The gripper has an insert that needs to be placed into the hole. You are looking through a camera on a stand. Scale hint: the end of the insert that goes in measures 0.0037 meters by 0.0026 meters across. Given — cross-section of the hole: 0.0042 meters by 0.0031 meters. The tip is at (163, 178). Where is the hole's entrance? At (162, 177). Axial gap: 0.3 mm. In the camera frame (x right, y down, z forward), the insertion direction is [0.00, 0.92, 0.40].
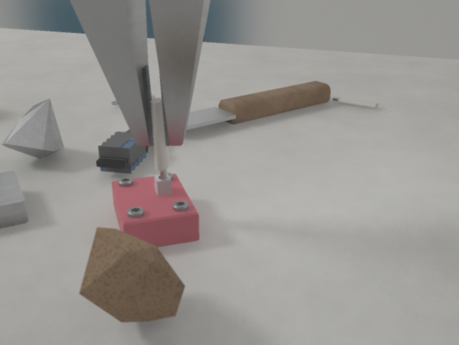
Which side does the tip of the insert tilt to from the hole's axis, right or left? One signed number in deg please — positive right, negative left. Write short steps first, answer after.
Tip at (163, 178)
30 mm back along its center line: (157, 106)
If it were straight, that would be at (160, 104)
The difference has a component of 3.2 px left
At about 2.7 px/mm, that's 3.2 / 2.7 = 1.2 mm
Its tail end leans asin(1.2 / 30) = 2° that way, so its tip points right
Answer: +2
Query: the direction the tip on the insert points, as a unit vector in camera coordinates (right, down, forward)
[0.03, 0.89, 0.45]
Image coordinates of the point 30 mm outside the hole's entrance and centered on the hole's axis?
(158, 104)
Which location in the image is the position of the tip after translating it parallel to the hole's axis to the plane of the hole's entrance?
(163, 178)
